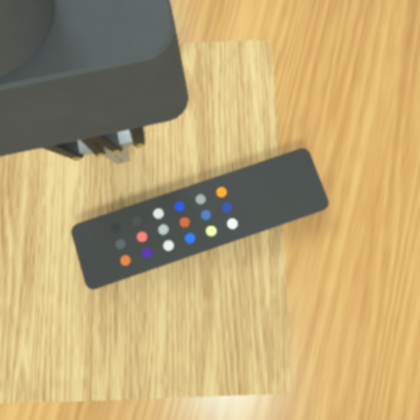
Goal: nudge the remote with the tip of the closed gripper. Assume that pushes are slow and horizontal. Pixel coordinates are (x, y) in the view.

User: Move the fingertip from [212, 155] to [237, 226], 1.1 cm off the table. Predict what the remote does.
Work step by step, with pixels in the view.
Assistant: In the view, it goes mostly down.
The center of mass is at [201, 217].
The push's line passes right of the center of mass.
Pushing down, right of the center of mass, turns it clockwise.
Answer: It slides, and turns clockwise by about 25° (seen from above).
